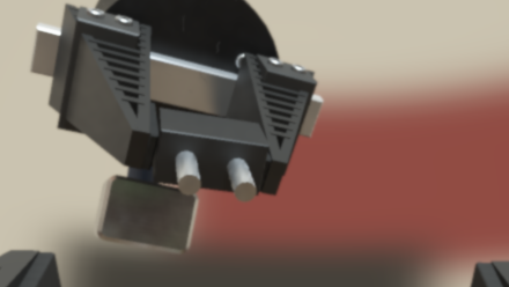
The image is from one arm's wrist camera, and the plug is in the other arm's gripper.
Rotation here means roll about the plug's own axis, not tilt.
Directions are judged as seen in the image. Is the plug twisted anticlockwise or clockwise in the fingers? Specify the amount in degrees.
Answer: 5.0° anticlockwise

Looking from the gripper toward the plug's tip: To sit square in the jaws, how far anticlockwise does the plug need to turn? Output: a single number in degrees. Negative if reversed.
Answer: +5.0
